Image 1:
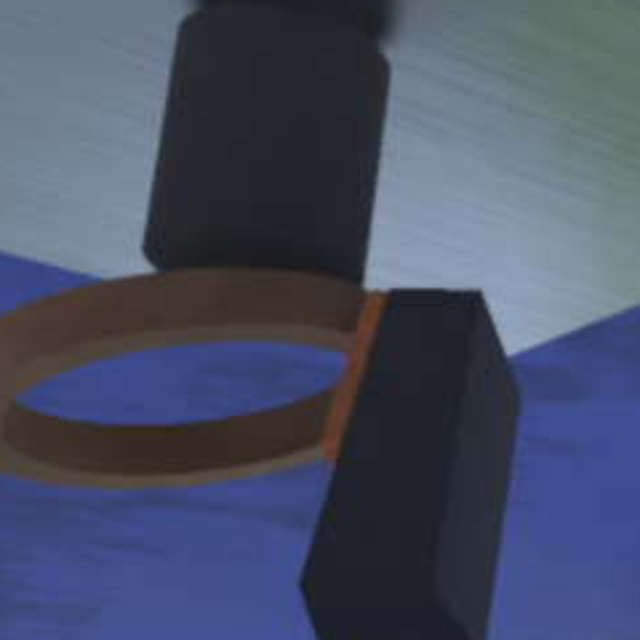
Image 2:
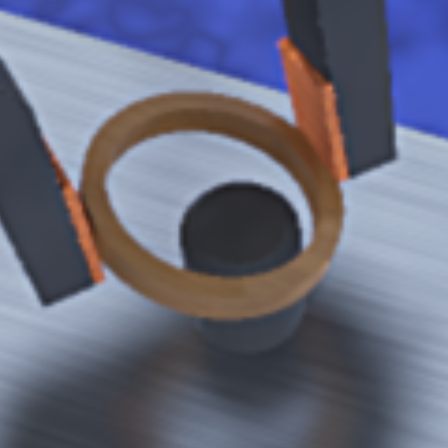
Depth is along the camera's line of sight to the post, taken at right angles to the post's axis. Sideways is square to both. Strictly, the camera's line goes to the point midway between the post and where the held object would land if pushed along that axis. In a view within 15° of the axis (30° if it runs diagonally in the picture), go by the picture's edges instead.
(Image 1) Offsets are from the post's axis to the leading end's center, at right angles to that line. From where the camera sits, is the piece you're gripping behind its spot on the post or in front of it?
Behind

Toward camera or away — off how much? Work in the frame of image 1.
1.9 mm away from the camera.

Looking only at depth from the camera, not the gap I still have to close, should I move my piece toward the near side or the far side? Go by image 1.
Toward the near side.

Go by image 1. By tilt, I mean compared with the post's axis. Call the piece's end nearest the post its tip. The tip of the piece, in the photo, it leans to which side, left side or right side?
left

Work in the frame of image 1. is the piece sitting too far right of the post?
no

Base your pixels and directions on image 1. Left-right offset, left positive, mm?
3.5 mm

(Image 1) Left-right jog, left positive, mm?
-3.5 mm
